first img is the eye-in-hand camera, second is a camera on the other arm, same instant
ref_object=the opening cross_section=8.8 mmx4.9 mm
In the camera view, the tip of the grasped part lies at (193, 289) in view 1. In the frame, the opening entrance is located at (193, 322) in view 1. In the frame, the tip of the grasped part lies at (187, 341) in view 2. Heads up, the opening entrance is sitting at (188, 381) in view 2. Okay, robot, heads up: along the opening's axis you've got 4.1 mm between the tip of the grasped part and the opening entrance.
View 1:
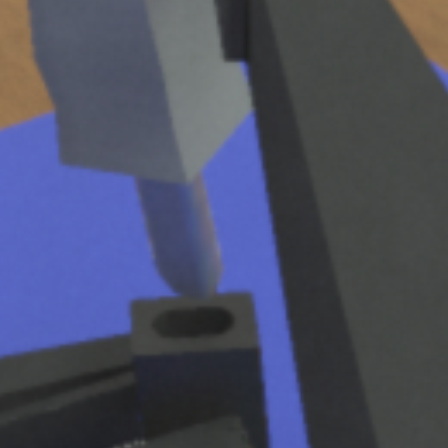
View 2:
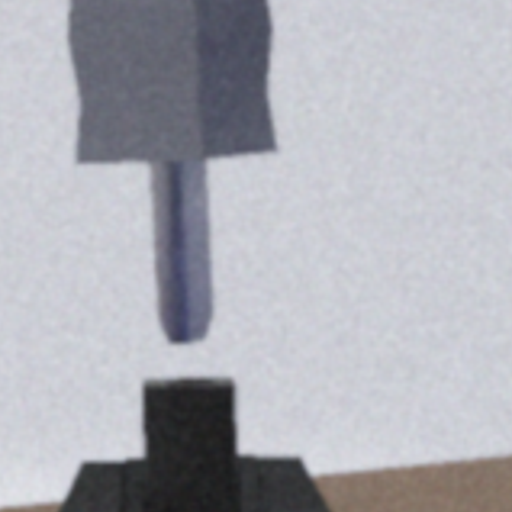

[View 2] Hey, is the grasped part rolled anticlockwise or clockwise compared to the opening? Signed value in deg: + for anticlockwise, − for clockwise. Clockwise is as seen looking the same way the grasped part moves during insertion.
-31.6
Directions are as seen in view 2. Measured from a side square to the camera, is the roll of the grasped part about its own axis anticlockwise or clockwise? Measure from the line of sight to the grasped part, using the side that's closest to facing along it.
clockwise
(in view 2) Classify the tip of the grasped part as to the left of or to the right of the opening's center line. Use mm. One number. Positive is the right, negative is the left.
0.0
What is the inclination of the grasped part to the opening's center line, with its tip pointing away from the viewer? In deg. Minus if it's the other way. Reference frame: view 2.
5.7
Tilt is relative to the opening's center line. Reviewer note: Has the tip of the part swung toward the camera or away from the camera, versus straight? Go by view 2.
The tip has swung 5.7° away from the camera.
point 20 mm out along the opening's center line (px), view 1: (175, 158)
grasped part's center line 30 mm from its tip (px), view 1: (135, 36)
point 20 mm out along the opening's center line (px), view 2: (183, 185)
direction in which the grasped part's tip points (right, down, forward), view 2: [0.06, 0.98, 0.17]
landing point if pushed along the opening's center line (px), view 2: (188, 381)
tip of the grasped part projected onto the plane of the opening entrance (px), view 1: (197, 322)
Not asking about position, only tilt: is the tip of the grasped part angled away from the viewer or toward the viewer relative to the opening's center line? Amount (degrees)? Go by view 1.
toward, 1.4 degrees
